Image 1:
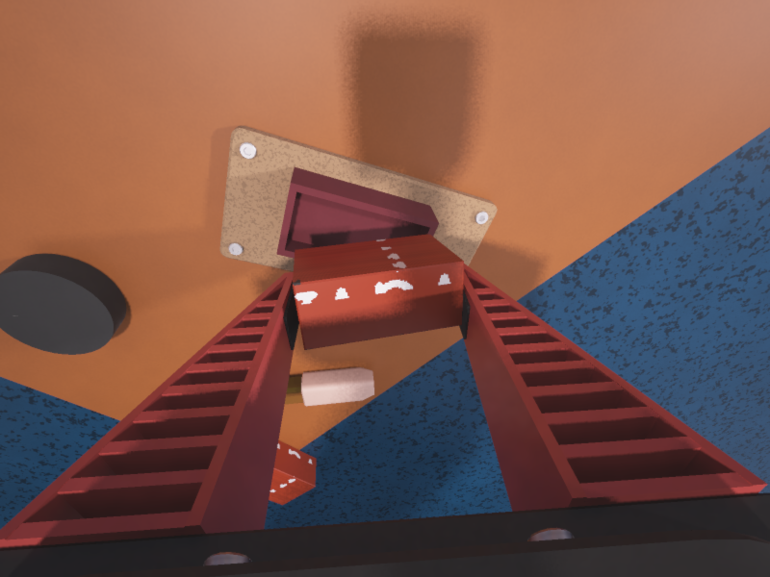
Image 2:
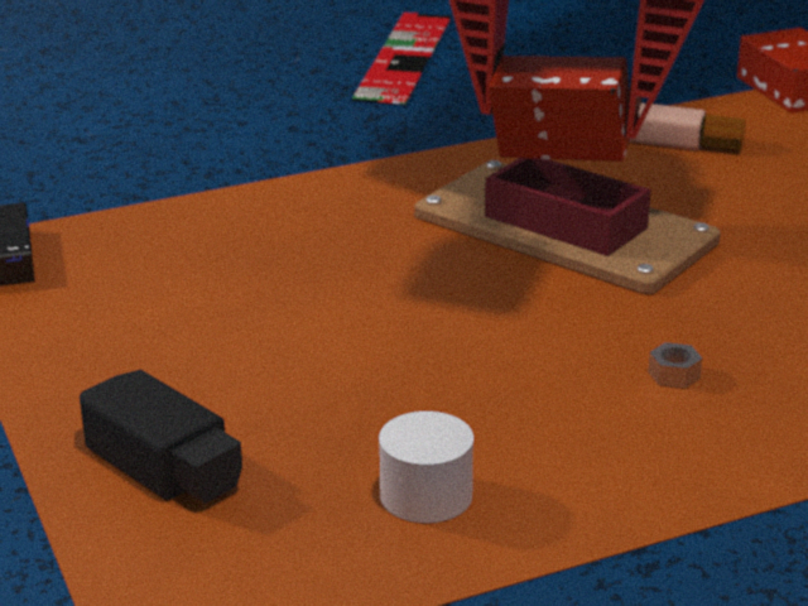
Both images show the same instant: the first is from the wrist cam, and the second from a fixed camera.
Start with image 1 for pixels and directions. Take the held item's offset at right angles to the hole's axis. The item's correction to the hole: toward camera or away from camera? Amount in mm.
Toward camera, 4.2 mm.
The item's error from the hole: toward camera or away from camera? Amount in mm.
Away from camera, 4.2 mm.
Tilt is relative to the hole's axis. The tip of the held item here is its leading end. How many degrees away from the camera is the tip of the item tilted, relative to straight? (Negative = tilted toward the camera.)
13.1°
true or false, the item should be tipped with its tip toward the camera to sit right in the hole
true
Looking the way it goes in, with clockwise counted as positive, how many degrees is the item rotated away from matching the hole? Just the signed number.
-20.4
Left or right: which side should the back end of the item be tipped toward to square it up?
Left
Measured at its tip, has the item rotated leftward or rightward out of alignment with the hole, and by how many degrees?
Leftward, 5.9°
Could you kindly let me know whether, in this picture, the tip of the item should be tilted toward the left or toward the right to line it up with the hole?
The tip should be tilted toward the right.
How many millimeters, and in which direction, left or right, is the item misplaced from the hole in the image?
1.5 mm, right
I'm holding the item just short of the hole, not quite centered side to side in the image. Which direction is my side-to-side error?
Rightward.
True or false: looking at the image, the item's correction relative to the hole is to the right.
False
